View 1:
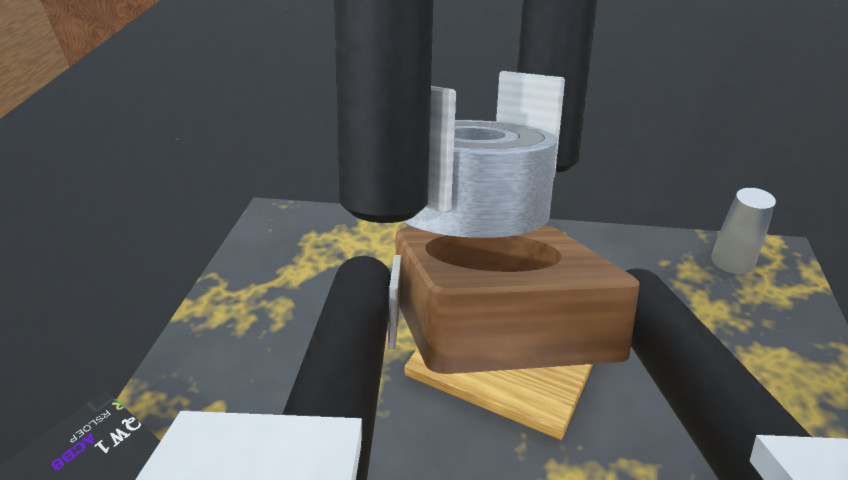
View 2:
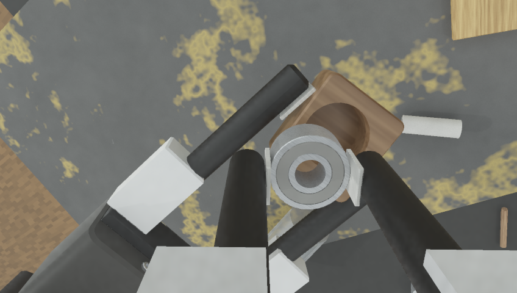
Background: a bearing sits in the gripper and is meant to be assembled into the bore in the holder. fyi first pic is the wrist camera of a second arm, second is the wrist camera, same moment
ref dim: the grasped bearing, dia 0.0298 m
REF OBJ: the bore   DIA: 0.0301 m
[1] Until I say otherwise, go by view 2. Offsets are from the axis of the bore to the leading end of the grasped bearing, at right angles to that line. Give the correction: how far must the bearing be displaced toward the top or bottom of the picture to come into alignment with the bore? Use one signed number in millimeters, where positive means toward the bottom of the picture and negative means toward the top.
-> -5.6 mm
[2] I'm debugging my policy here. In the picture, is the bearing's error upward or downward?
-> Downward
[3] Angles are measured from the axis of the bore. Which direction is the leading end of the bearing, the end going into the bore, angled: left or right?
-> right
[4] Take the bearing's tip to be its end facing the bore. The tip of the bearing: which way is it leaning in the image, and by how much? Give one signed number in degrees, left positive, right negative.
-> -4°
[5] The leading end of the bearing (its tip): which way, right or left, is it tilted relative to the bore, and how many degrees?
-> Right, 4°
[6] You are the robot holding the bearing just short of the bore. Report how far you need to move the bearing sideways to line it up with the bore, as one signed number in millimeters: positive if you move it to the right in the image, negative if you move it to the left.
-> +15.9 mm
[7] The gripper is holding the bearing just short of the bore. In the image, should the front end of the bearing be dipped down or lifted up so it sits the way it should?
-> down
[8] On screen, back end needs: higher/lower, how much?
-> Higher, 3°
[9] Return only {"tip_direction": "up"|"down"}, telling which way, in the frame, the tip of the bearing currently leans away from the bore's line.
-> {"tip_direction": "up"}
